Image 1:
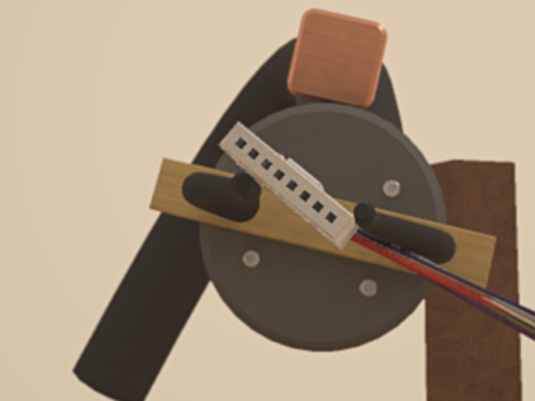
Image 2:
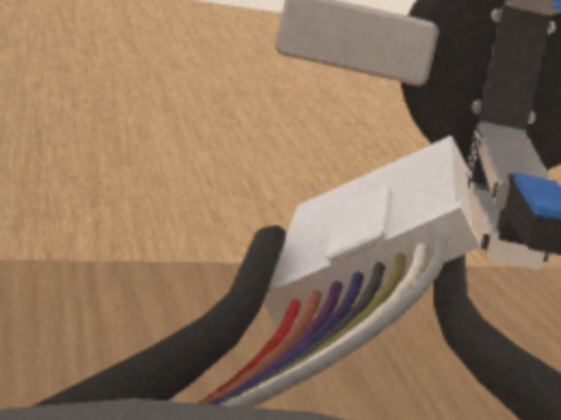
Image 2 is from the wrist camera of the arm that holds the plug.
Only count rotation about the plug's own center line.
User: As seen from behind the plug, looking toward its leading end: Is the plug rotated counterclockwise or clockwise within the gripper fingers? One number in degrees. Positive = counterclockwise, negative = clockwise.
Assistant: 26
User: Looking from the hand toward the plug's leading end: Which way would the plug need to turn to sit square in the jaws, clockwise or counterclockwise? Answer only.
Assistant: clockwise
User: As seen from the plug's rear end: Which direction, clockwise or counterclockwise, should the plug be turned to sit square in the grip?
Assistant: clockwise
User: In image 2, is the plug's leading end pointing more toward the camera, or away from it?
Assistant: away
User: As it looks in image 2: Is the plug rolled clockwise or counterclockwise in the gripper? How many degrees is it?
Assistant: counterclockwise, 26°
